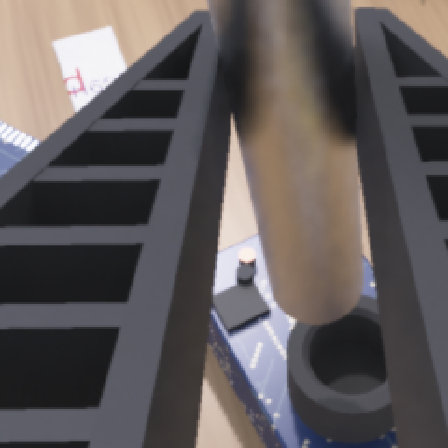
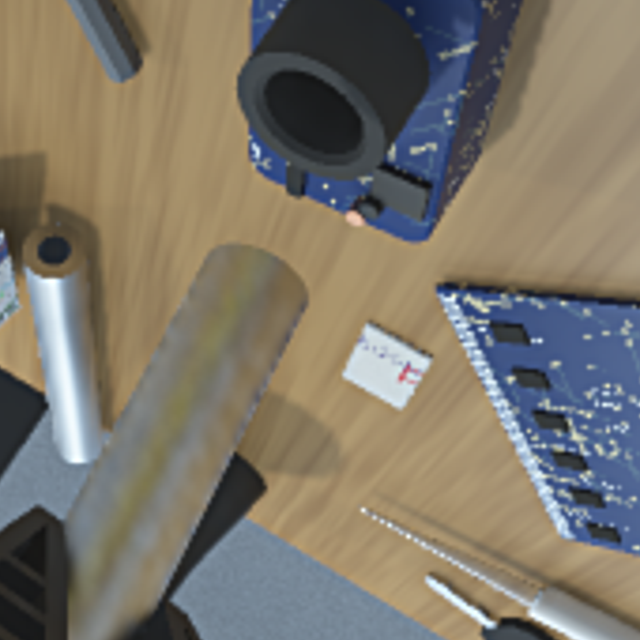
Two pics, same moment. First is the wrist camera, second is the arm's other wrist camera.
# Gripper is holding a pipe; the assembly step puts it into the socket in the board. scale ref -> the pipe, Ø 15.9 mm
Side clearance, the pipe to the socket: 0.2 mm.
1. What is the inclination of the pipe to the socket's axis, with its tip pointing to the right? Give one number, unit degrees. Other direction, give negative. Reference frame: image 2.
-5
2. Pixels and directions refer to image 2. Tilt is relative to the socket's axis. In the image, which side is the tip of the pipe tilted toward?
Left
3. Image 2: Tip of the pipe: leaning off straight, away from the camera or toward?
Away
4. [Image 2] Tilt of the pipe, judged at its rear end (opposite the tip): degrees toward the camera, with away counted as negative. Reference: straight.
6°
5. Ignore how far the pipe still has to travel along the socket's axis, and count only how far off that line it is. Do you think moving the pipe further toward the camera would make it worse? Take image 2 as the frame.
No
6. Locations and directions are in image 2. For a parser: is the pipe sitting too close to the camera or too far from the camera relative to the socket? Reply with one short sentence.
It is too far from the camera.
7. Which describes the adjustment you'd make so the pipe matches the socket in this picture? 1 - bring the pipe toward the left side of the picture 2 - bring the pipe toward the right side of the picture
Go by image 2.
1
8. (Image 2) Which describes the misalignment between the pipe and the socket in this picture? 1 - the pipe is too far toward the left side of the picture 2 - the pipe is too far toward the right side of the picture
2
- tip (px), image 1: x=316, y=279
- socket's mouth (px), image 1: x=352, y=351
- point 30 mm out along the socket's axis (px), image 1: x=357, y=264
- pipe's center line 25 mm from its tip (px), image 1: x=307, y=211
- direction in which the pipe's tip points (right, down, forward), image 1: [0.07, 0.56, 0.83]
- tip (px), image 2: x=255, y=282
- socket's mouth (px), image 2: x=309, y=118
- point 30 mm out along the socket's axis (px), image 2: x=202, y=279
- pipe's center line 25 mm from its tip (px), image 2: x=181, y=425
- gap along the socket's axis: 25.2 mm
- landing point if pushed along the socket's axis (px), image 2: x=343, y=149
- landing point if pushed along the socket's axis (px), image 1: x=315, y=350
